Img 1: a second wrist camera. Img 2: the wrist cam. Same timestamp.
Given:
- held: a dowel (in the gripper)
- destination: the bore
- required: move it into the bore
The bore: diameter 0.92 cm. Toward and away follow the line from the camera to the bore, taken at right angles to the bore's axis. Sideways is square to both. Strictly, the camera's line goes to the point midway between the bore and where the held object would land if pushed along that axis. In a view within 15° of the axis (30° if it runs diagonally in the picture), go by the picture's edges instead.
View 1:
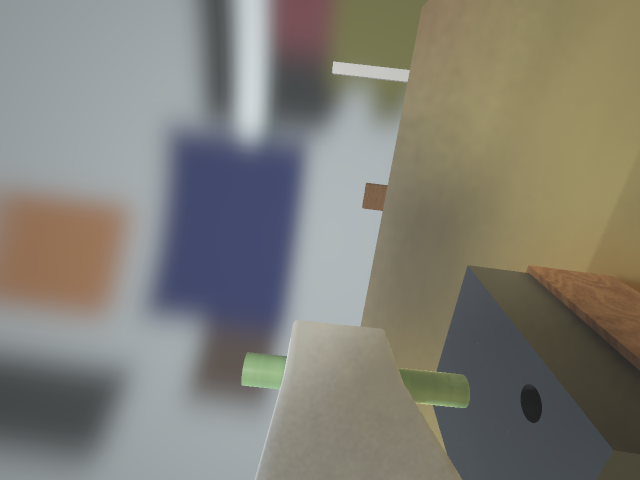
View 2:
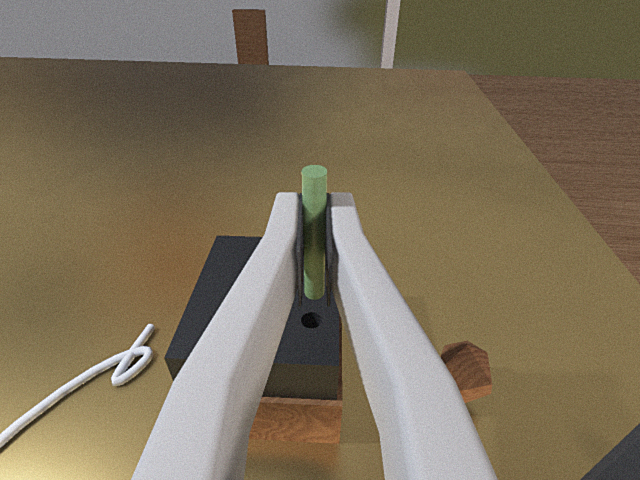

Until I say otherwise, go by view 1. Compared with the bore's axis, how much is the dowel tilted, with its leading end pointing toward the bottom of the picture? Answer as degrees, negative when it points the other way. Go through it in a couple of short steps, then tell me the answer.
Leading end at x=462, y=391
50 mm back along its center line: x=268, y=370
If it were straight, that would be at x=270, y=363
The difference has a component of 7.3 px toward the bottom of the picture
At about 4.18 px/mm, that's 7.3 / 4.18 = 1.7 mm
Its rear end leans asin(1.7 / 50) = 2° that way, so its leading end points toward the top of the picture
Answer: -2

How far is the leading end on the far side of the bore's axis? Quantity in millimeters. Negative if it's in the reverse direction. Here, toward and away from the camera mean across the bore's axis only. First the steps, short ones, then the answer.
View 1: leading end at x=462, y=391, bore at x=530, y=403
View 2: leading end at x=314, y=292, bore at x=311, y=320
Let g be the gap along the axis, d the offset away from view 1's camera, and s the offset downward in view 1
s ≈ -0.6 mm
In view 1 it looks 14.8 mm out along the axis: 0.86 g + 0.51 d = 14.8
In view 2 it looks 1.3 mm across the axis (right is positive): -0.63 d - 0.78 s = 1.3
Solving: g = 18.0 mm, d = -1.3 mm
Answer: -1.3

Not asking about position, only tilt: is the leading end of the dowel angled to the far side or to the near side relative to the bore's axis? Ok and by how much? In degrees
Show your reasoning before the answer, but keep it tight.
If it were straight, the dowel would be seen about 68° from end-on
It's seen about 66° from end-on
Its rear end leans 68 - 66 = 2° to the near side, so its leading end points to the far side
Answer: 2° to the far side
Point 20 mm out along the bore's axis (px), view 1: x=452, y=392
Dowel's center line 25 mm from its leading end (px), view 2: x=314, y=245
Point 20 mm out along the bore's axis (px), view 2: x=311, y=287
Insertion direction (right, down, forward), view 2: [0.00, 0.80, 0.60]
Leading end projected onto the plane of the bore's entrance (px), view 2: x=314, y=321
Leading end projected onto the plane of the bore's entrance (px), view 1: x=533, y=401

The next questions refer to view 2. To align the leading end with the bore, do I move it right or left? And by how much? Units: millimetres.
1.3 mm left

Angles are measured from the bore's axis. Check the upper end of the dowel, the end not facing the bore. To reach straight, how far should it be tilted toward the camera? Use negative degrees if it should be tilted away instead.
-3°

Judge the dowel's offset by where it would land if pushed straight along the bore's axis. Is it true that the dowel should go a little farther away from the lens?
Yes
